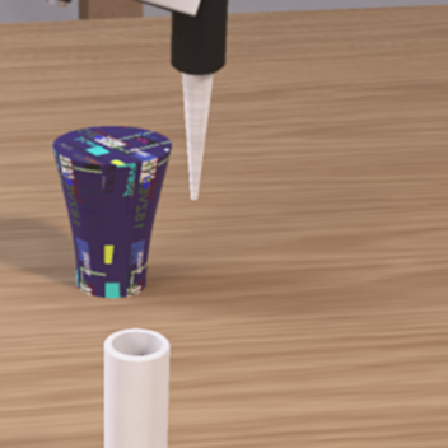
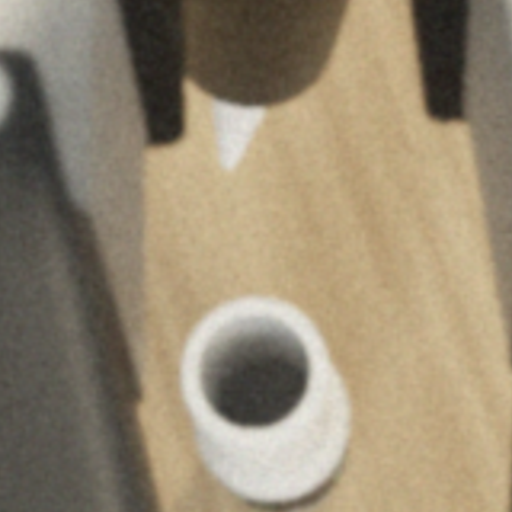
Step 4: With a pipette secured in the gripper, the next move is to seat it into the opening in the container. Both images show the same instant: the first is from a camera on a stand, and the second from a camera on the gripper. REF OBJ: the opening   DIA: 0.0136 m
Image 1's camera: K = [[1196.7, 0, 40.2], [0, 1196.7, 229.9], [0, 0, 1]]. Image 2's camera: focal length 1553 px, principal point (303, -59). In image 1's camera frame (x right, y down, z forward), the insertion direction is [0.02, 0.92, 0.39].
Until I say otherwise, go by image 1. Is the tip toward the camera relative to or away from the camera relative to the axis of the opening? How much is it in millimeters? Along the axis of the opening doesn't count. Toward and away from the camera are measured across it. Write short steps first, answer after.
Tip at (194, 198), opening at (136, 343)
Gap along the axis ≈ 42.3 mm
Pushed straight in, it lands at (189, 348)
Its miss has a component of 2.7 px toward the camera
Scale that way ≈ 1.82 px/mm
Offset = 2.7 / 1.82 = 1.5 mm
Answer: 1.5 mm toward

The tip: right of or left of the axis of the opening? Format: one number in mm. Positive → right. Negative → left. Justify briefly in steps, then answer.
Tip at (194, 198), opening at (136, 343)
Gap along the axis ≈ 42.3 mm
Pushed straight in, it lands at (189, 348)
Its miss has a component of 52.5 px right
Scale that way ≈ 3.81 px/mm
Offset = 52.5 / 3.81 = 13.8 mm
Answer: +13.8

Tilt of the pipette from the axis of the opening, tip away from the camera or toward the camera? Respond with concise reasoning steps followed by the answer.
If it were straight, the pipette would be seen about 68° from end-on
It's seen about 62° from end-on
Its back end leans 68 - 62 = 6° toward the camera, so its tip points away from the camera
Answer: away
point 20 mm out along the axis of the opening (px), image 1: (137, 275)
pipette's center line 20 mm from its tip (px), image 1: (196, 125)
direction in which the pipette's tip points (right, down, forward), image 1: [0.04, 0.87, 0.50]
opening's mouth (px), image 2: (254, 371)
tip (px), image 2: (228, 160)
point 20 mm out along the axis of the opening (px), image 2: (244, 343)
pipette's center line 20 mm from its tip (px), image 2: (240, 95)
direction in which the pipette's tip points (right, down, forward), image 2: [-0.09, 0.41, 0.91]
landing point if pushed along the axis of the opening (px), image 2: (252, 254)

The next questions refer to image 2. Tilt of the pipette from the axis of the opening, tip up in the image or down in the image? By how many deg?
1° down

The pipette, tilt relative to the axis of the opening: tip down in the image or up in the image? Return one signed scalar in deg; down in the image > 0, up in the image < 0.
+1
